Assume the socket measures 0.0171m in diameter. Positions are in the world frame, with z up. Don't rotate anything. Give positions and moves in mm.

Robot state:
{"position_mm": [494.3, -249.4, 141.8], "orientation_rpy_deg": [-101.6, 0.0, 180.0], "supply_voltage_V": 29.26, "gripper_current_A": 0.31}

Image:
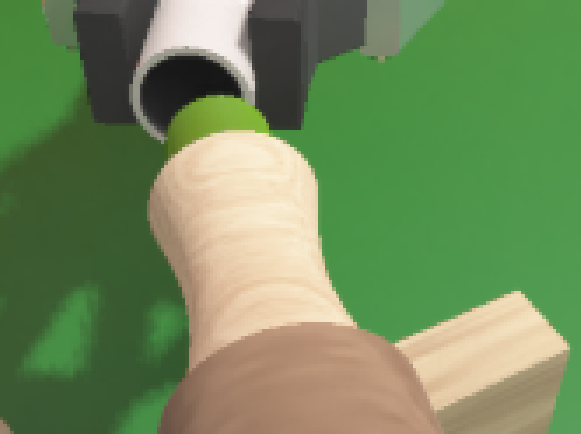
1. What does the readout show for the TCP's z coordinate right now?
141.8

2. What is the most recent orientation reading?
[-101.6, 0.0, 180.0]

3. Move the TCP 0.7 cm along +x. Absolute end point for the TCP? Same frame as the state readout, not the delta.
[501.3, -249.4, 141.8]
